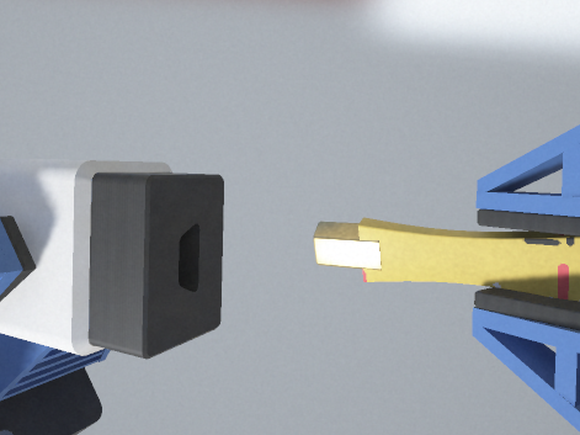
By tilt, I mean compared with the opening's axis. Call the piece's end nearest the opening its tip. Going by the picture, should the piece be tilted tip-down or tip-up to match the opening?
tip-up
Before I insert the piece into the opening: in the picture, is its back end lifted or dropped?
Lifted
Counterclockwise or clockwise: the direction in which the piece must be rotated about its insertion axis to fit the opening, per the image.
clockwise
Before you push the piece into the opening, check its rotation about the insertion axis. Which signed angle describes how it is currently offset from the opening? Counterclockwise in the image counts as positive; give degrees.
+18°
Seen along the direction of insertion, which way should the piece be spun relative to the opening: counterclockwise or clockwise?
It should be spun clockwise.
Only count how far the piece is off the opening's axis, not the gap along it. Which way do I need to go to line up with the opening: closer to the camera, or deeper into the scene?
Closer to the camera.
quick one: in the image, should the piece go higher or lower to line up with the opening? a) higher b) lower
b
